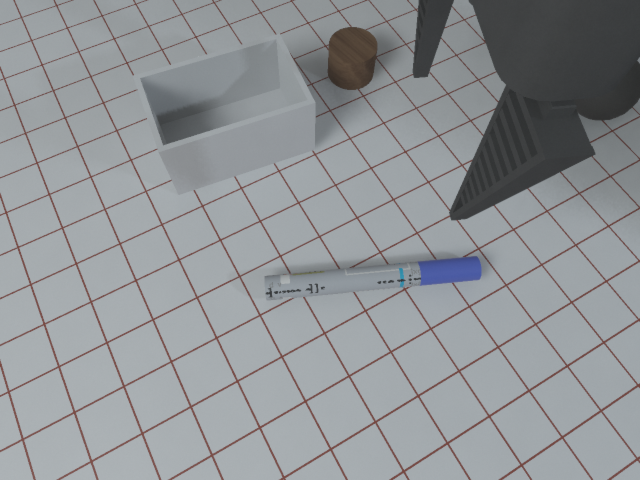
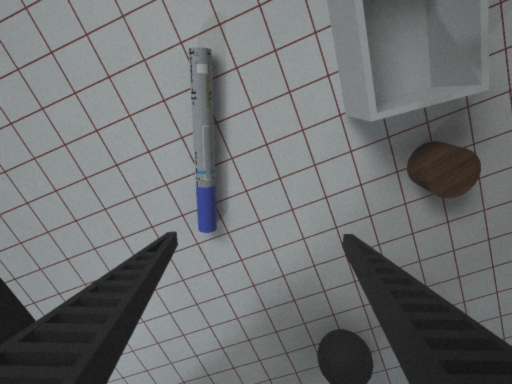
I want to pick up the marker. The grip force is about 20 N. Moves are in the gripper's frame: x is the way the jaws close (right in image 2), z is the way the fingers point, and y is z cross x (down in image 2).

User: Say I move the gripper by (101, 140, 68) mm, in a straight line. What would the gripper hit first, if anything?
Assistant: Nothing

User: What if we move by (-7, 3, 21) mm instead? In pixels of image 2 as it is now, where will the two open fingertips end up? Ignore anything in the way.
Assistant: (175, 225) and (320, 227)
